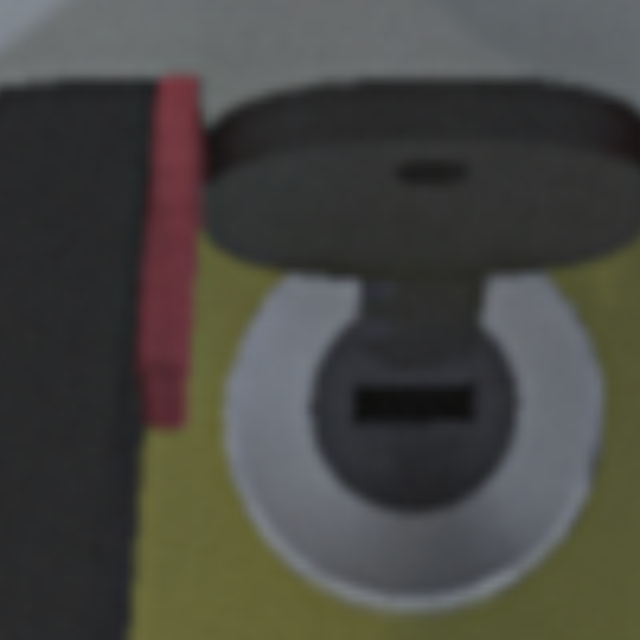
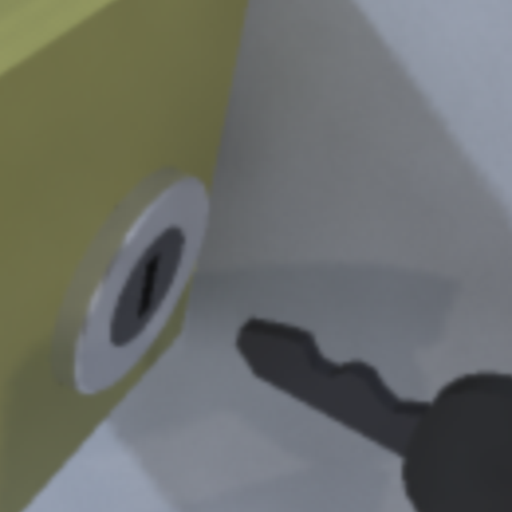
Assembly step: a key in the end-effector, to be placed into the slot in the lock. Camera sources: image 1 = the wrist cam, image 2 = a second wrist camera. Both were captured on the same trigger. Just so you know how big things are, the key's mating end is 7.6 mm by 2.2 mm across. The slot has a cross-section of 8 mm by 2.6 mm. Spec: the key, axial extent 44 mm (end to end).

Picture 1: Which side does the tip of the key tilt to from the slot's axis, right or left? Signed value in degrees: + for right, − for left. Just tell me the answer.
-2.3
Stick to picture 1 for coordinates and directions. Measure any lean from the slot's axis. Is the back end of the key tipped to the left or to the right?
right
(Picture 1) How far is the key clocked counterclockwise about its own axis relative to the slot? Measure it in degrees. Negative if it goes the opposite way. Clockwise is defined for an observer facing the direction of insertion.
0.0
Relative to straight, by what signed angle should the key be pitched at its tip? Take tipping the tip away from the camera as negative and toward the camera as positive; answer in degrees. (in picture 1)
+3.6°
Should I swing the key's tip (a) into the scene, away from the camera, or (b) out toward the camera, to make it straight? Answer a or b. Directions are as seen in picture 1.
b
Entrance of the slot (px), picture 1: (414, 404)
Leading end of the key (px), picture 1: (411, 351)
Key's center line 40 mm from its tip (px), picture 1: (433, 133)
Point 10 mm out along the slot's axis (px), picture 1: (411, 353)
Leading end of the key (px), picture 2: (242, 330)
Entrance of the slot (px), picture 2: (148, 286)
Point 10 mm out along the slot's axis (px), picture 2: (235, 325)
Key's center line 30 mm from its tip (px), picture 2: (498, 471)
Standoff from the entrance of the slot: 11.0 mm
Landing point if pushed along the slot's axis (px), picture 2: (147, 287)
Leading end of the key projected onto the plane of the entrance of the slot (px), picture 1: (414, 407)
